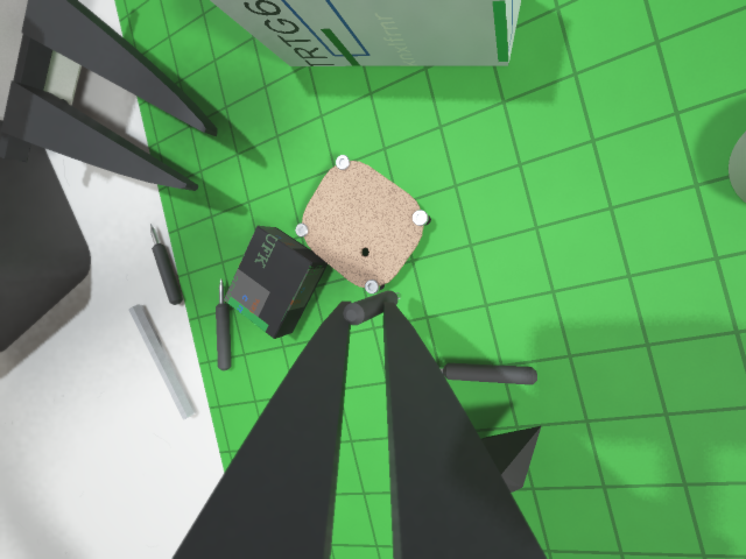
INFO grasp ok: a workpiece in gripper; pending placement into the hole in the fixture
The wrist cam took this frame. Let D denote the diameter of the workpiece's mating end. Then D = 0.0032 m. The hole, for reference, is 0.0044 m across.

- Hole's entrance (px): [364, 252]
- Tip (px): [401, 294]
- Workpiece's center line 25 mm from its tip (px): [381, 302]
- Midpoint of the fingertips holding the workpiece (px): [367, 310]
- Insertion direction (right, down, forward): [0.36, -0.06, 0.93]
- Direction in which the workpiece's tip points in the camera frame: [0.38, -0.09, 0.92]
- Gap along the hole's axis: 1.2 mm
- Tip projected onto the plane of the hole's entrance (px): [401, 294]
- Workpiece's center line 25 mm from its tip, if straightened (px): [382, 301]
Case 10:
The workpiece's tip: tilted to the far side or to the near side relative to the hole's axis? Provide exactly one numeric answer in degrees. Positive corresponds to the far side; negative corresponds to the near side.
-1
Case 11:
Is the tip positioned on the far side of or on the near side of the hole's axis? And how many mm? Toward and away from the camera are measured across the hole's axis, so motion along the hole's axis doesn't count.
14.9 mm to the near side
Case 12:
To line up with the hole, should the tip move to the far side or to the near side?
Far side
